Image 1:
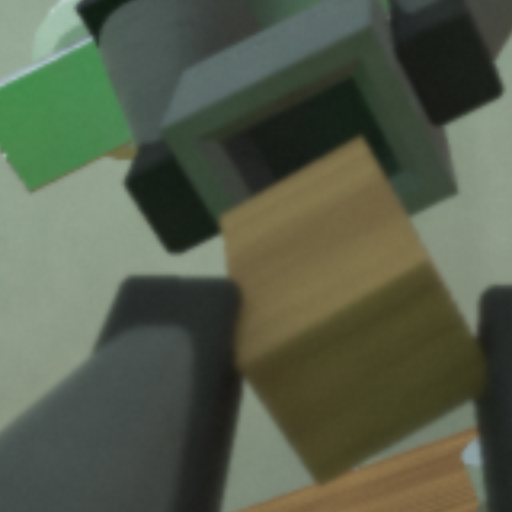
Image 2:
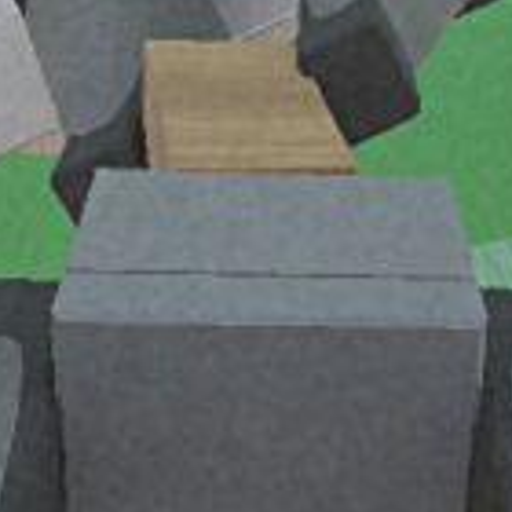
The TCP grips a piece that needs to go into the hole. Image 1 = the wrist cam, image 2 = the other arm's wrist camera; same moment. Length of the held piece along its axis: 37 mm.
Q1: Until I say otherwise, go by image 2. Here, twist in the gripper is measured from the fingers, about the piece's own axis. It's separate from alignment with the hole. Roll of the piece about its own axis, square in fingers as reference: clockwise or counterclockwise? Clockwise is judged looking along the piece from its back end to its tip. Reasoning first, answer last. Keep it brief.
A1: Across its tip, its midline runs from (172, 231) to (353, 229)
Square in the fingers, that would run from (184, 274) to (343, 186)
So it's rolled about 31° counterclockwise
So: Counterclockwise
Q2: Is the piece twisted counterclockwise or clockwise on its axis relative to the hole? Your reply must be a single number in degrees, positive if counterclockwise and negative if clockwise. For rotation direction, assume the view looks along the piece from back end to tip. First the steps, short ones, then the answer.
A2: Across its tip, its midline runs from (172, 231) to (353, 229)
Matched to the hole, that would run from (172, 233) to (353, 227)
So it's rolled about 1° counterclockwise
So: 1
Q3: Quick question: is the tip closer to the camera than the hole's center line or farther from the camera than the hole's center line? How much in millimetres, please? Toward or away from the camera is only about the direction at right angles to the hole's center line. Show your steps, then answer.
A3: Image 2: tip at (264, 230), hole at (273, 306)
Image 1: tip at (320, 225), hole at (312, 162)
Let g be the gap along the axis, d the offset away from image 2's camera, and s the offset to the right in image 2
s ≈ -0.9 mm
In image 2 it looks 6.6 mm out along the axis: 0.44 g - 0.9 d - 0.01 s = 6.6
In image 1 it looks 6.1 mm out along the axis: 0.33 g + 0.79 d + 0.52 s = 6.1
Solving: g = 17.2 mm, d = 1.1 mm
So: Farther, 1.1 mm
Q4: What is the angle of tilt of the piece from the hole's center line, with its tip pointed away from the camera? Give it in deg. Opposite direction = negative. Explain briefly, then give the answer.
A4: Tip at (264, 230)
30 mm back along its center line: (226, 115)
If it were straight, that would be at (268, 118)
The difference has a component of 2.6 px closer to the camera
At about 9.1 px/mm, that's 2.6 / 9.1 = 0.3 mm
Its back end leans asin(0.3 / 30) = 1° that way, so its tip points farther from the camera
So: 1
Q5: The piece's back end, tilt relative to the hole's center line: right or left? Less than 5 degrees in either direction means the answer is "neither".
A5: Left
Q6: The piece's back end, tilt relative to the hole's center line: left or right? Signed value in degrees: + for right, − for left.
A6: -8
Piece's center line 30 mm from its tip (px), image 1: (360, 340)
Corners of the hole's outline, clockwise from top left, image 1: (217, 147), (352, 80), (404, 177), (274, 240)
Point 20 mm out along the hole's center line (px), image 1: (306, 230)
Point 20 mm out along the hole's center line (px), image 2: (275, 207)
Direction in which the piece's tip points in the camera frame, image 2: [0.24, 0.43, -0.87]
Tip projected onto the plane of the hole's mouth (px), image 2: (261, 318)
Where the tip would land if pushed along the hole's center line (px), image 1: (324, 166)
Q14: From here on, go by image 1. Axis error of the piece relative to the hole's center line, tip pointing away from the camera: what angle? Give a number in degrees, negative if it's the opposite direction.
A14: 5
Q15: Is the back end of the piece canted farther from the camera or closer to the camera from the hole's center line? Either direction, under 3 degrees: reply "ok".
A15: Closer
